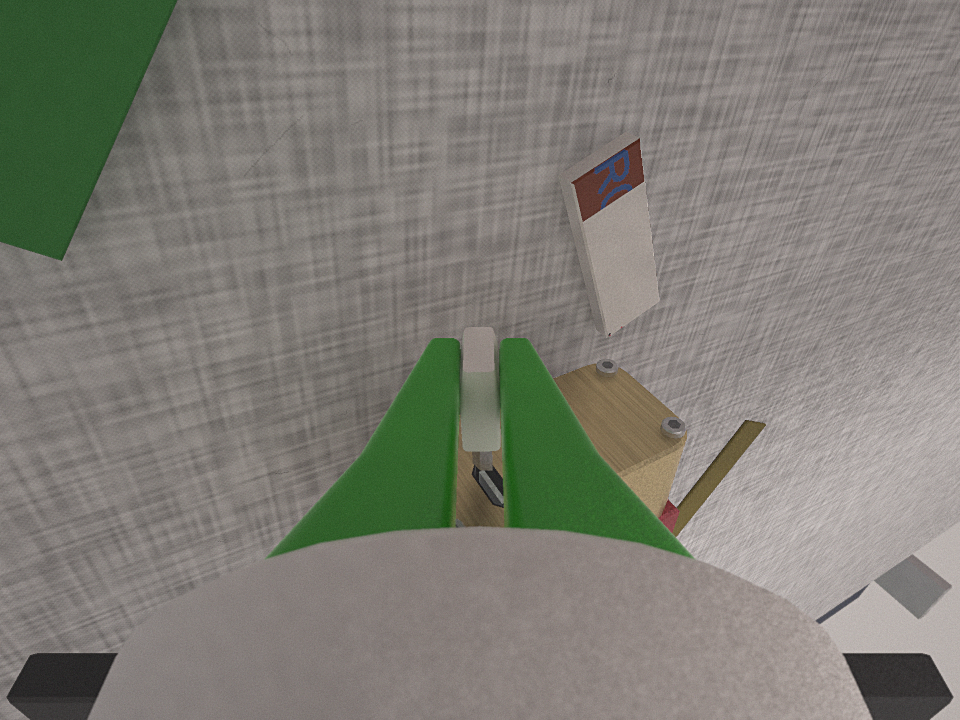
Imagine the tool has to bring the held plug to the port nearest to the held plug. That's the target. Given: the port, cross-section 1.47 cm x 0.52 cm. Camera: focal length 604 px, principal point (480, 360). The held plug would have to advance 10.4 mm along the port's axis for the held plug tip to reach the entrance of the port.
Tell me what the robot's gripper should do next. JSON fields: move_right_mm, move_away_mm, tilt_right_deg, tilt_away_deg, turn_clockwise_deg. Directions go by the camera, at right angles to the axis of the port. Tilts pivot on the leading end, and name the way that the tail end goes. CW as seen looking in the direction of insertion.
{"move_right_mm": 2.6, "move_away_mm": -2.6, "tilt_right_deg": 2, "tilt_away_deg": 2, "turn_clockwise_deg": -29}
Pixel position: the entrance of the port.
(492, 484)
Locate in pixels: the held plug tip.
(482, 447)
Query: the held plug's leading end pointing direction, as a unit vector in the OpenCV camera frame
[0.03, 0.75, 0.67]
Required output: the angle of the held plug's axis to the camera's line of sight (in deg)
40°
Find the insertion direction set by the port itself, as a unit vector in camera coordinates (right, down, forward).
[0.00, 0.77, 0.64]
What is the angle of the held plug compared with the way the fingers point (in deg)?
88°
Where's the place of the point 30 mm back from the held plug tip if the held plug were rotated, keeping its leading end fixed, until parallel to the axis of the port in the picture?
(482, 347)
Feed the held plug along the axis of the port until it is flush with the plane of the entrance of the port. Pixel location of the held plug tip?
(482, 475)
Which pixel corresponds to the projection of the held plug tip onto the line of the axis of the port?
(493, 455)
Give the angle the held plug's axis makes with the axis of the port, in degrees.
3°
